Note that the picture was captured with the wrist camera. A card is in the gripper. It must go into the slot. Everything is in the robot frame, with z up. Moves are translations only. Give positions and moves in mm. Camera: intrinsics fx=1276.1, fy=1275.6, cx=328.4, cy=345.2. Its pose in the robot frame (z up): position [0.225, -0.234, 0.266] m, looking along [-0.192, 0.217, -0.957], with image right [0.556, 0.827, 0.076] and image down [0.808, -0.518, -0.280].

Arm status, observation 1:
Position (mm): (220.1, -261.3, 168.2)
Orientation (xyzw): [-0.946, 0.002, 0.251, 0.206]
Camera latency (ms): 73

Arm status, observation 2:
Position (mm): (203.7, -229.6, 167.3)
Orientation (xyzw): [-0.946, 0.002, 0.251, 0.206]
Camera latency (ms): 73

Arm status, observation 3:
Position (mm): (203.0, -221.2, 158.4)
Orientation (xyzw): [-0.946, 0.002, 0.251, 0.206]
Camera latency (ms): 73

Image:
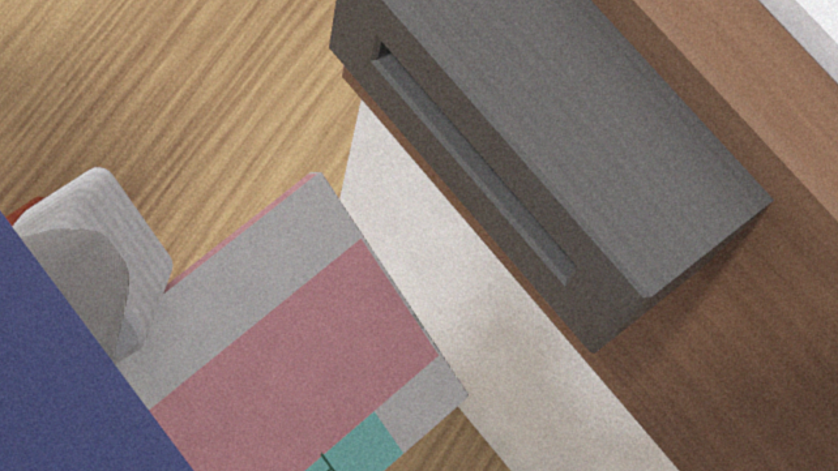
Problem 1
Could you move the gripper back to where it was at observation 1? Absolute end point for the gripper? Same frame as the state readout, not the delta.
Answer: (220.1, -261.3, 168.2)
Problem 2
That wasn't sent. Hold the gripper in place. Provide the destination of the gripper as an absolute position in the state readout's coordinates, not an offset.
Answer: (203.0, -221.2, 158.4)
